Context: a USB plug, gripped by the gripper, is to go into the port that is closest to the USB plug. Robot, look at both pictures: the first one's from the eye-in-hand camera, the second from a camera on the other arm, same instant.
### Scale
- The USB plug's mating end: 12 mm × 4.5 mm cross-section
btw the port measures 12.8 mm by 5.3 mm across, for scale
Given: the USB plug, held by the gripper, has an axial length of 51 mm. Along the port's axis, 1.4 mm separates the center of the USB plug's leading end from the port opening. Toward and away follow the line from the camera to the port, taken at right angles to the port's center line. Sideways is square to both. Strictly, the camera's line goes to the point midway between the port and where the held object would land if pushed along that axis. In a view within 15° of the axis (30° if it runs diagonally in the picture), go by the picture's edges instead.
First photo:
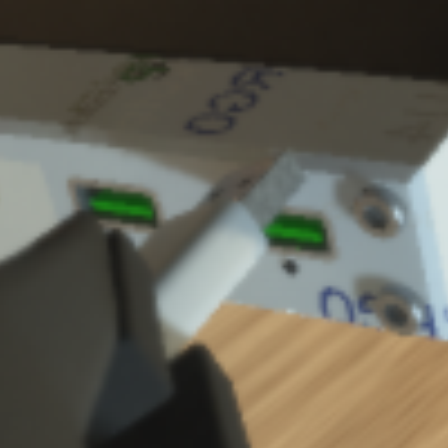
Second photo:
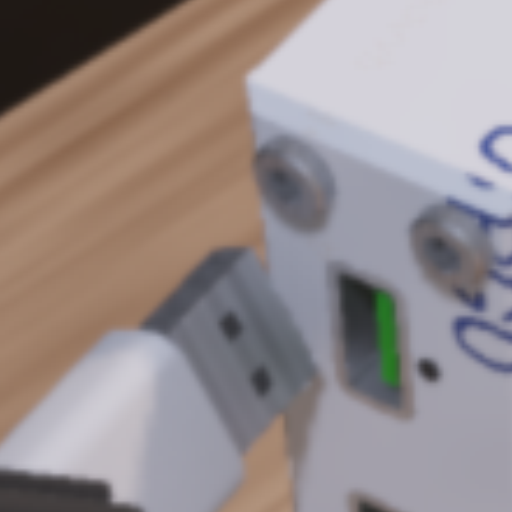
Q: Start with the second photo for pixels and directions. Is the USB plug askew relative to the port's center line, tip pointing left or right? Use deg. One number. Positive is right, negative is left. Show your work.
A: Tip at [267, 308]
10 mm back along its center line: [193, 389]
If it were straight, that would be at [190, 388]
The difference has a component of 2.8 px right
At about 13.29 px/mm, that's 2.8 / 13.29 = 0.2 mm
Its tail end leans asin(0.2 / 10) = 1° that way, so its tip points left
Final answer: -1
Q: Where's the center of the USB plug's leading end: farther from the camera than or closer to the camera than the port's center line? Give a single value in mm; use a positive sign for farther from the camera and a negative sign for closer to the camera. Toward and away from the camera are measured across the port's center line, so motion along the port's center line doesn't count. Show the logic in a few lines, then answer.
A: The second photo: tip at [267, 308], port at [370, 341]
The first photo: tip at [264, 177], port at [282, 230]
Let g be the gap along the axis, d the offset away from the second photo's camera, and s the offset to the right in the second photo
s ≈ -7.5 mm
In the second photo it looks 3.5 mm out along the axis: 0.83 g + 0.56 d + 0.01 s = 3.5
In the first photo it looks -5.8 mm across the axis (right is positive): -0.98 d + 0.21 s = -5.8
Solving: g = 1.4 mm, d = 4.3 mm
Final answer: 4.3
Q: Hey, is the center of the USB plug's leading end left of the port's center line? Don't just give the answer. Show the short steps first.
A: Tip at [267, 308], port at [370, 341]
Gap along the axis ≈ 1.4 mm
Pushed straight in, it lands at [278, 296]
Its miss has a component of 97.6 px left
Scale that way ≈ 13.08 px/mm
Offset = 97.6 / 13.08 = 7.5 mm
Final answer: yes
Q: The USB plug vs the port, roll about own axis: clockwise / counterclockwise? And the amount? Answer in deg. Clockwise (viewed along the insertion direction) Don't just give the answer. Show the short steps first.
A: Across its tip, its midline runs from [233, 245] to [301, 369]
Matched to the port, that would run from [261, 251] to [273, 363]
So it's rolled about 27° counterclockwise
Final answer: counterclockwise, 27°
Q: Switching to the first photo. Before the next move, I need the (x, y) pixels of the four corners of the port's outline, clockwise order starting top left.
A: [234, 206], [323, 218], [331, 254], [243, 241]
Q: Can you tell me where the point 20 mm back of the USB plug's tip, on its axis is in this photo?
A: [177, 275]
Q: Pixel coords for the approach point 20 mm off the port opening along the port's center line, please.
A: [197, 325]
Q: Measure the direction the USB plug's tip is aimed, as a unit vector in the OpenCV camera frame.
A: [0.56, -0.58, 0.59]
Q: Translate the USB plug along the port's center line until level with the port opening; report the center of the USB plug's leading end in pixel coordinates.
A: [270, 170]
